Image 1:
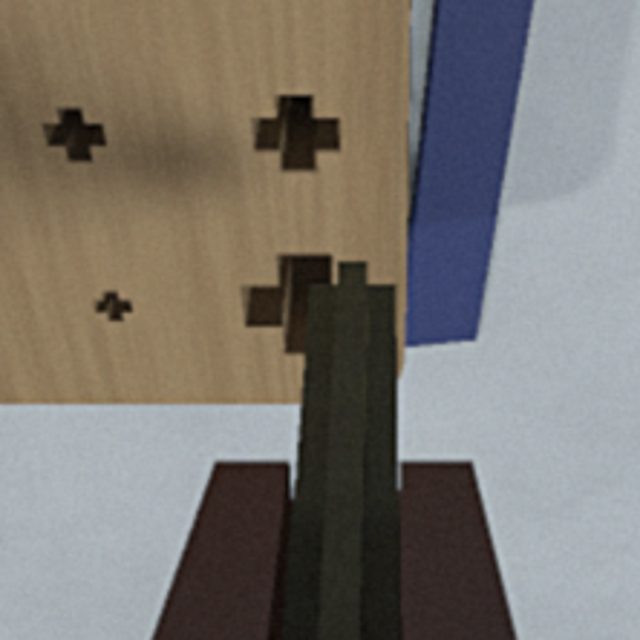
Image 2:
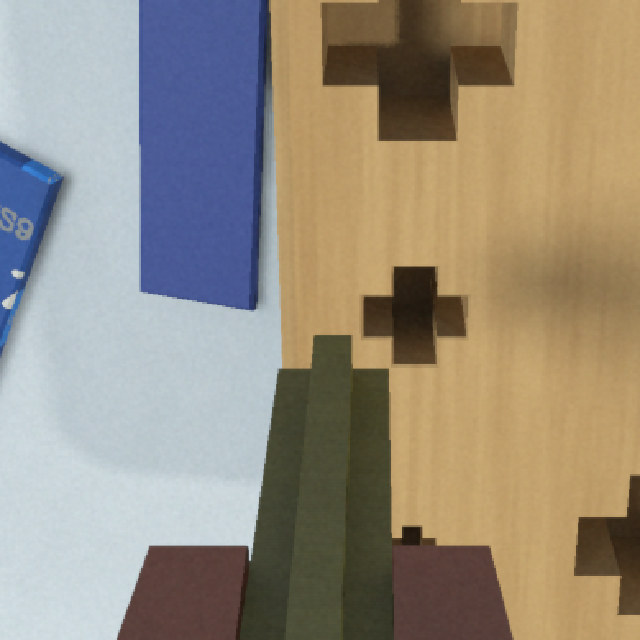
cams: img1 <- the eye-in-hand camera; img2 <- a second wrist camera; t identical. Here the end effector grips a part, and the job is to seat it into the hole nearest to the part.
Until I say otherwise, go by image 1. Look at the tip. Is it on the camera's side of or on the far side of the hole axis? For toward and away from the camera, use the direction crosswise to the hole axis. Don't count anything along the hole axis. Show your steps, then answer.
Image 1: tip at (353,295), hole at (296,135)
Image 2: tip at (333,385), hole at (415,317)
Let g be the gap along the axis, d the offset away from image 1's camera, and s the offset to the right in image 1
s ≈ 8.7 mm
In image 1 it looks 17.7 mm out along the axis: 0.52 g + 0.86 d - 0.05 s = 17.7
In image 2 it looks 5.8 mm out along the axis: 0.37 g - 0.91 d - 0.16 s = 5.8
Solving: g = 28.7 mm, d = 3.8 mm
Answer: Far side
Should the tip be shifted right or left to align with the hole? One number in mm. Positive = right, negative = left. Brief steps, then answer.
Tip at (353,295), hole at (296,135)
Gap along the axis ≈ 28.6 mm
Pushed straight in, it lands at (358,165)
Its miss has a component of 64.0 px right
Scale that way ≈ 7.34 px/mm
Offset = 64.0 / 7.34 = 8.7 mm
Answer: -8.7
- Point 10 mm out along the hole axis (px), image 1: (291,176)
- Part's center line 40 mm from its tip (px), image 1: (344,560)
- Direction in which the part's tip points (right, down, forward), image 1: [0.00, -0.70, 0.71]
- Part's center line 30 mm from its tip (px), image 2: (323,551)
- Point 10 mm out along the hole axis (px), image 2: (417,352)
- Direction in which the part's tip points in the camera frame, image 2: [0.00, -0.47, 0.88]
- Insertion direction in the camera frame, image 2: [0.00, -0.47, 0.88]
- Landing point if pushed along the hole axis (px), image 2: (340,277)
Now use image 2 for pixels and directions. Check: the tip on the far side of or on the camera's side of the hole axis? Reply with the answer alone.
Camera's side
